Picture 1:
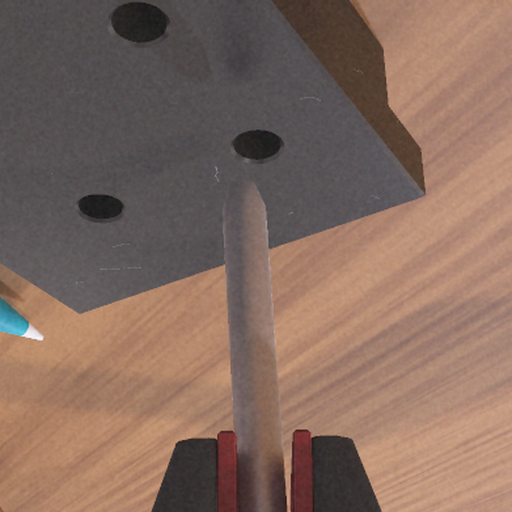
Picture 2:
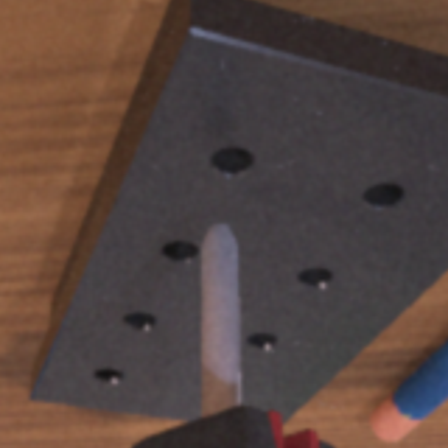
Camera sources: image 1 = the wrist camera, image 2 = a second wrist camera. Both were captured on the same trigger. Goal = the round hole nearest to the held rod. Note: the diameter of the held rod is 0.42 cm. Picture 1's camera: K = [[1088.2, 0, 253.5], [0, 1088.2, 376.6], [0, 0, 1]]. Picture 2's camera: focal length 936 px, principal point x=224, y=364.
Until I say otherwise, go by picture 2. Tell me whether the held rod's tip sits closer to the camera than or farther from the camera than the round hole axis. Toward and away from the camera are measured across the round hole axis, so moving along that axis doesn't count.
farther
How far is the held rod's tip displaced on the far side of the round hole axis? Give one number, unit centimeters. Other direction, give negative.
+0.3
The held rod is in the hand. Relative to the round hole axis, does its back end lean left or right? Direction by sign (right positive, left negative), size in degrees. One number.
0
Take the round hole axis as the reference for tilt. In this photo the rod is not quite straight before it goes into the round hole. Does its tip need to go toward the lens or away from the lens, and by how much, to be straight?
Toward the lens, 2°
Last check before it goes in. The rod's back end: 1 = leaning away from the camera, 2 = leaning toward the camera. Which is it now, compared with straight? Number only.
2
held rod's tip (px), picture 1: x=242, y=187
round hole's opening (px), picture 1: x=257, y=147
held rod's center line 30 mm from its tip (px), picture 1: x=260, y=483
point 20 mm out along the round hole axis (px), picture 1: x=261, y=319
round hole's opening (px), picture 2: x=232, y=162
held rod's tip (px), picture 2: x=219, y=230
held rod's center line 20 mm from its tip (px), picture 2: x=220, y=380
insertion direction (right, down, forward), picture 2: [-0.01, -0.89, 0.45]
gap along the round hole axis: 0.7 cm
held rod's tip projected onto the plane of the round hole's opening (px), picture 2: x=219, y=180
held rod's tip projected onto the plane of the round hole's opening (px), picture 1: x=241, y=126
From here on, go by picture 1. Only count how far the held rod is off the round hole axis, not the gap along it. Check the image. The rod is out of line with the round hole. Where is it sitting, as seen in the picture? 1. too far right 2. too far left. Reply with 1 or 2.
2
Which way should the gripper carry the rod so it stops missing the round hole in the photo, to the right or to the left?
It should carry it to the right.
